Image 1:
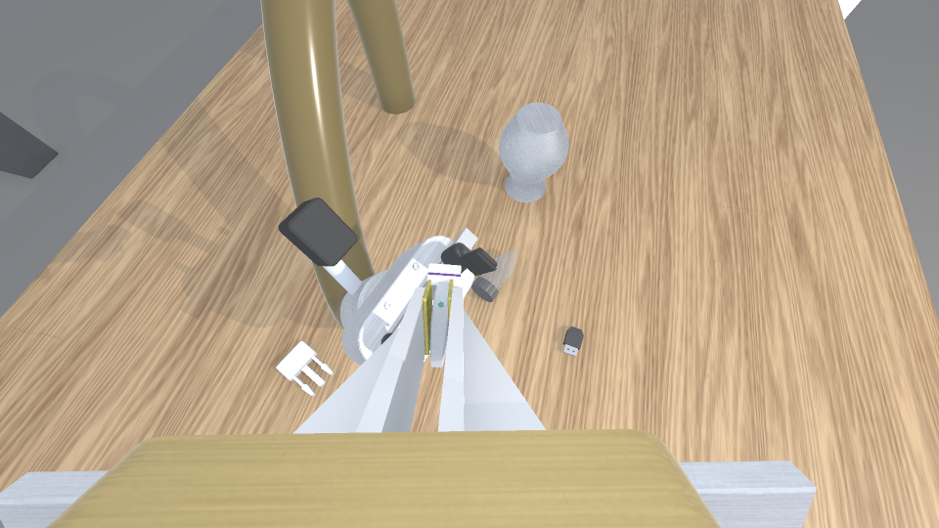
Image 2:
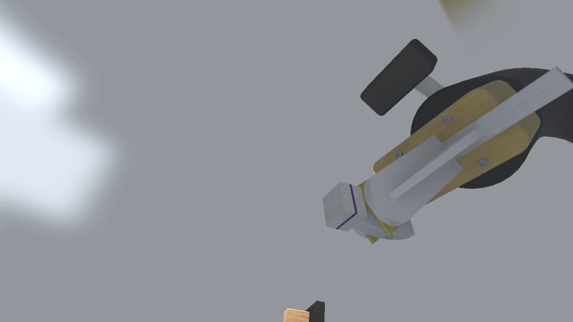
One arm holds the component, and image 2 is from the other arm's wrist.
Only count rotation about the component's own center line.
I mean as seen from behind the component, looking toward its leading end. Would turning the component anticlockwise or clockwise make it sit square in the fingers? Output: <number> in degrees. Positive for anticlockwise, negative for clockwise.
+4
